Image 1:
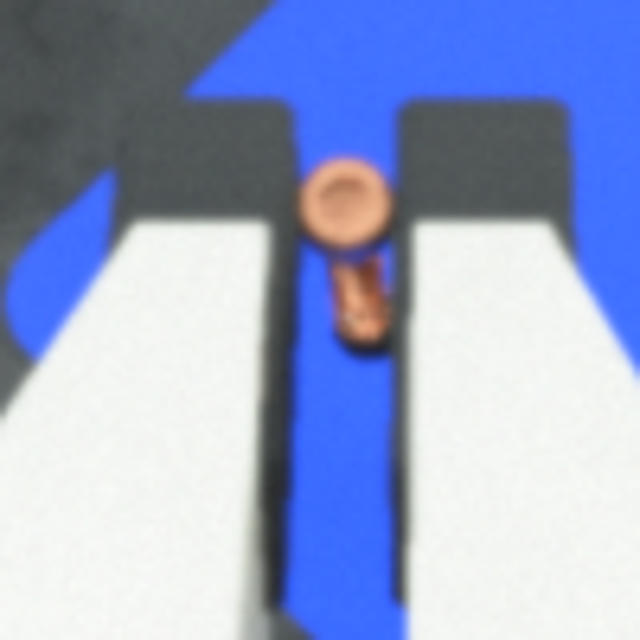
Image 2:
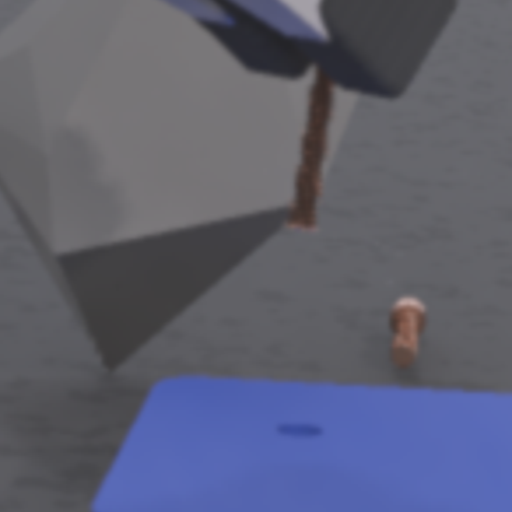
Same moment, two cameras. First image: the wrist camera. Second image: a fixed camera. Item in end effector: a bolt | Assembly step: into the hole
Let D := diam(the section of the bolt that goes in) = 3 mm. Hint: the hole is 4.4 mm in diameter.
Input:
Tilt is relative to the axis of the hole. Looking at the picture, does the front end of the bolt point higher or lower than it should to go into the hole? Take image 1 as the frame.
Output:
lower

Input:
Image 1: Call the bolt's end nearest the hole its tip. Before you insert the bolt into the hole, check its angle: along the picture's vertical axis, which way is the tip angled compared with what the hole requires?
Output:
Down

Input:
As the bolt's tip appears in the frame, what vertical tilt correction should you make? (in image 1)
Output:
Tip tilted up

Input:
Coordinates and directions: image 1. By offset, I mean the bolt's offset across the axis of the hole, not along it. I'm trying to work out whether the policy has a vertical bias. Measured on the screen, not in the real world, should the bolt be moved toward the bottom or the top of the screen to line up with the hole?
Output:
Top

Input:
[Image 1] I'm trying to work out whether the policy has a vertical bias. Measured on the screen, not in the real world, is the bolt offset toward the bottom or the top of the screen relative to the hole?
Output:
Bottom

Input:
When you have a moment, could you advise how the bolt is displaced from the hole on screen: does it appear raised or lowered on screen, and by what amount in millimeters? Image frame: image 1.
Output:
Lowered, 1 mm
